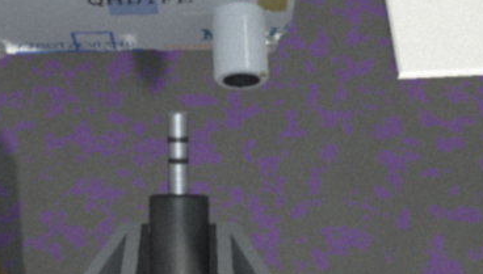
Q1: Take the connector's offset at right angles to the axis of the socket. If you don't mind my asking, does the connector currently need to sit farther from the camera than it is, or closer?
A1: farther
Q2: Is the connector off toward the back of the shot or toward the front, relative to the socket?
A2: Toward the front
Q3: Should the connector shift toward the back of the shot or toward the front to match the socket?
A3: Toward the back
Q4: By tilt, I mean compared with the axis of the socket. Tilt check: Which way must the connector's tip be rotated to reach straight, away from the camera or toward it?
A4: The tip must be rotated 20° away from the camera.
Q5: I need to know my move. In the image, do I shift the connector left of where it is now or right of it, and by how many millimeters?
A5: Right of it, 11.3 mm
